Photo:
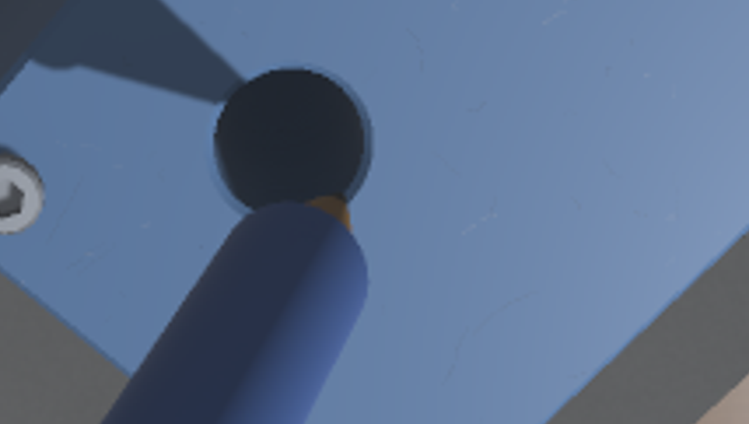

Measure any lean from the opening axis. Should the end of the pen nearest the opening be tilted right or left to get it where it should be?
left
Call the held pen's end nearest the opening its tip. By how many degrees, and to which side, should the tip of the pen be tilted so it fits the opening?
15° to the left
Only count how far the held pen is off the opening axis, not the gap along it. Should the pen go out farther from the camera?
No
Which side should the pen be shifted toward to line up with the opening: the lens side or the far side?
the lens side
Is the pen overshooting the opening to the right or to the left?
right
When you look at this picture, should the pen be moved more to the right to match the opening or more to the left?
left
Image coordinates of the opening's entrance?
(289, 147)
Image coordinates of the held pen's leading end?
(339, 198)
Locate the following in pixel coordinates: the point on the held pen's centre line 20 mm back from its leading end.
(278, 301)
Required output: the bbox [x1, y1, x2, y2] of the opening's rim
[213, 70, 364, 220]
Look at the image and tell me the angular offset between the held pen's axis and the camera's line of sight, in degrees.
22°
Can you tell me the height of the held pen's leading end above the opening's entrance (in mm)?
7.5 mm
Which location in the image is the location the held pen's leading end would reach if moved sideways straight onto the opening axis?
(294, 179)
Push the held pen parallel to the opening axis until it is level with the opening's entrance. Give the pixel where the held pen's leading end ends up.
(332, 165)
